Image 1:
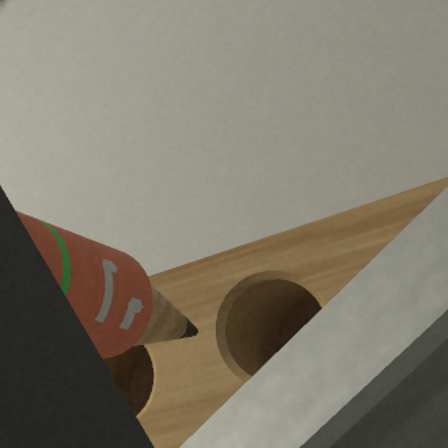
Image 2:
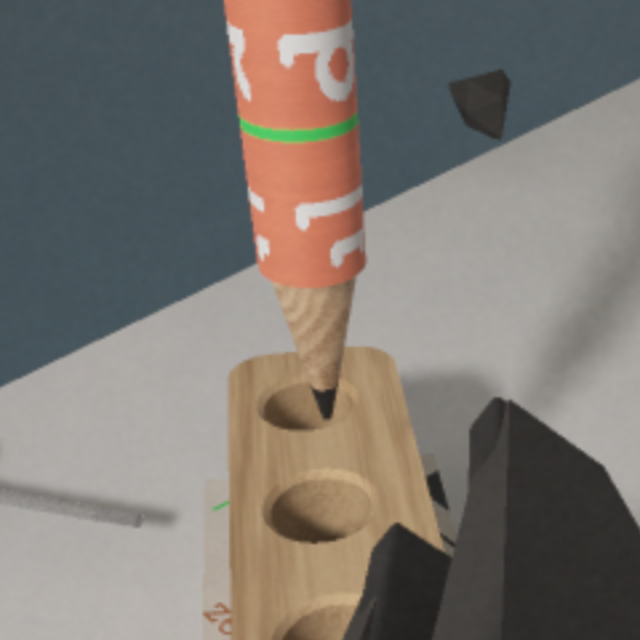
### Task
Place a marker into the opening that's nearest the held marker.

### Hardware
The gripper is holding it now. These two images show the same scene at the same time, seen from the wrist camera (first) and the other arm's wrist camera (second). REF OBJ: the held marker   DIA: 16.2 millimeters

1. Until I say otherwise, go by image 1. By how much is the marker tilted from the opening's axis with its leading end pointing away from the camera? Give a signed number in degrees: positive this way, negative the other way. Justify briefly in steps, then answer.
Leading end at (193,331)
30 mm back along its center line: (99,301)
If it were straight, that would be at (98,300)
The difference has a component of 0.6 px towards the camera
At about 5.95 px/mm, that's 0.6 / 5.95 = 0.1 mm
Its tail end leans asin(0.1 / 30) = 0° that way
=> 0

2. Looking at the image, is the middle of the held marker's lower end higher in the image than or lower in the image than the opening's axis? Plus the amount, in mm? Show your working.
Leading end at (193,331), opening at (271,329)
Gap along the axis ≈ 22.5 mm
Pushed straight in, it lands at (251,350)
Its miss has a component of 26.2 px down in the image
Scale that way ≈ 5.6 px/mm
Offset = 26.2 / 5.6 = 4.7 mm
=> lower, 4.7 mm

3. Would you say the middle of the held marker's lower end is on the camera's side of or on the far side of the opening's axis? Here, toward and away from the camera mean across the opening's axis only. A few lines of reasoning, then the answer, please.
Image 1: leading end at (193,331), opening at (271,329)
Image 2: leading end at (327,417), opening at (320,504)
Let g be the gap along the axis, d the offset away from image 1's camera, and s the offset downward in image 1
s ≈ 4.7 mm
In image 1 it looks 11.2 mm out along the axis: 0.41 g + 0.91 d - 0.02 s = 11.2
In image 2 it looks 14.3 mm out along the axis: 0.77 g - 0.54 d - 0.35 s = 14.3
Solving: g = 22.3 mm, d = 2.3 mm
=> far side
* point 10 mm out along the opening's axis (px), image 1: (247,320)
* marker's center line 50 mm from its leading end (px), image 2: (300,126)
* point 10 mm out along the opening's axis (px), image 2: (316,461)
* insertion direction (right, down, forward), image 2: [-0.02, 0.81, 0.59]
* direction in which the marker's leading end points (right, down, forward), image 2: [-0.03, 0.81, 0.59]
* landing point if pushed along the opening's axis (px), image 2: (337,518)

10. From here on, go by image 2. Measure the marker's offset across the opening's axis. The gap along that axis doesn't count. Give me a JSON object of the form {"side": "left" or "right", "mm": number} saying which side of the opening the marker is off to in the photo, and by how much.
{"side": "right", "mm": 2.7}

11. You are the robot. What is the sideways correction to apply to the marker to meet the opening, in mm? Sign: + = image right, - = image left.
-2.7 mm

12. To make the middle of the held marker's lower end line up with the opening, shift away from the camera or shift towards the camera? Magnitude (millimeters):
away, 4.5 mm
